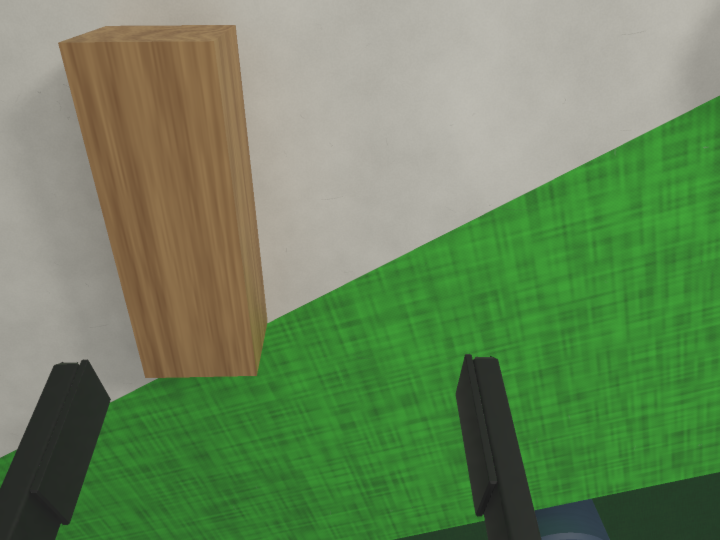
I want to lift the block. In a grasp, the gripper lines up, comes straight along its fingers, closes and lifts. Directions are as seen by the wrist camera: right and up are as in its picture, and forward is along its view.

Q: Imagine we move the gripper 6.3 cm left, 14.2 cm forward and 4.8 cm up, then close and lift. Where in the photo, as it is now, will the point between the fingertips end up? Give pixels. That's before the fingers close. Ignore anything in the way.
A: [193, 221]

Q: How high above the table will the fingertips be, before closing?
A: 1.9 cm

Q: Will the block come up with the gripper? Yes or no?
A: Yes

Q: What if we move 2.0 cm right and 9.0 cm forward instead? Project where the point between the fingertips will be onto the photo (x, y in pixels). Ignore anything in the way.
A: [365, 332]

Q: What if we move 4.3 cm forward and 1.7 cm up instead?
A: [301, 295]

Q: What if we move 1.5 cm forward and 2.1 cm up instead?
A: [289, 282]

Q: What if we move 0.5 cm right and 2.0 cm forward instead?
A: [311, 362]
